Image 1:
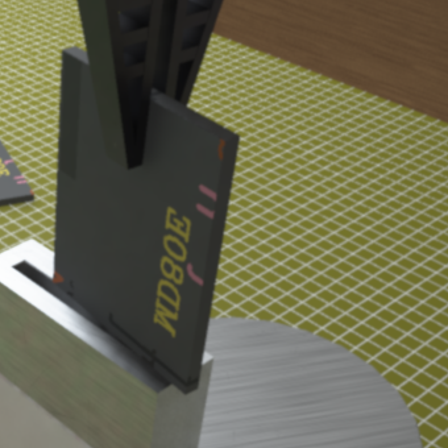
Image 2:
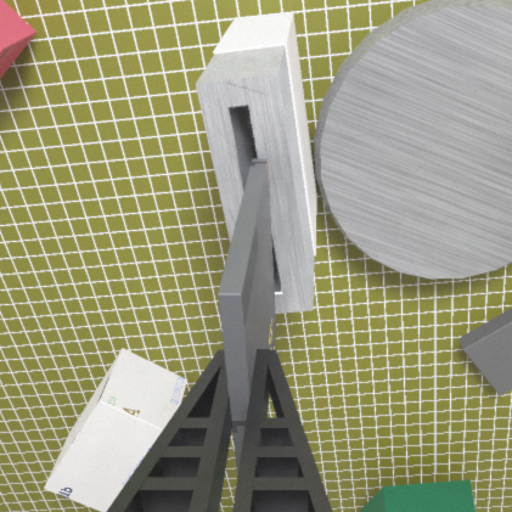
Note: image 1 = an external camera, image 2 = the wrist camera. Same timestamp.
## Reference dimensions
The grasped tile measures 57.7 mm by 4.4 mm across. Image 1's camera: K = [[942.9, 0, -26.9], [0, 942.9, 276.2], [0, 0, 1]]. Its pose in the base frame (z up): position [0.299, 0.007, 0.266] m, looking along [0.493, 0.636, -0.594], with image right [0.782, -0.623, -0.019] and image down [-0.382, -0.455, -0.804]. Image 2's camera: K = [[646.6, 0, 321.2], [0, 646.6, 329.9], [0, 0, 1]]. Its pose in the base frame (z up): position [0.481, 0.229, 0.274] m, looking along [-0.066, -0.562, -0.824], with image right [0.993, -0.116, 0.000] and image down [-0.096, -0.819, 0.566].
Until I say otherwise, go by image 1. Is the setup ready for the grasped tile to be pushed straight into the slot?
No. Roll the grasped tile 7° counterclockwise, as seen from its rear end. Move the grasped tile 10 mm left and 9 mm away from the camera. Then push it straight in.
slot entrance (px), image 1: (84, 308)
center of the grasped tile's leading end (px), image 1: (120, 331)
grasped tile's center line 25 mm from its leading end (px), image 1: (127, 258)
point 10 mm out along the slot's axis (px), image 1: (86, 280)
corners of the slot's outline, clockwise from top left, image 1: (11, 266), (24, 260), (168, 357), (154, 365)
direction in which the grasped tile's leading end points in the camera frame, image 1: [0.02, 0.80, 0.59]
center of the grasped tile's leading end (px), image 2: (265, 250)
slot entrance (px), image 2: (257, 208)
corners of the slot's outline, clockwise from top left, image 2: (228, 108), (248, 106), (281, 292), (264, 294)
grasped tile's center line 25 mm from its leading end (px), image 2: (258, 292)
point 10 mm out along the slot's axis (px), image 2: (254, 223)
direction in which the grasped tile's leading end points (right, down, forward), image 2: [0.00, -0.57, 0.82]
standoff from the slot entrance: 0 mm
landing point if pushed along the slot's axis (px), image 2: (265, 250)
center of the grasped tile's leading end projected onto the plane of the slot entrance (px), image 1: (120, 332)
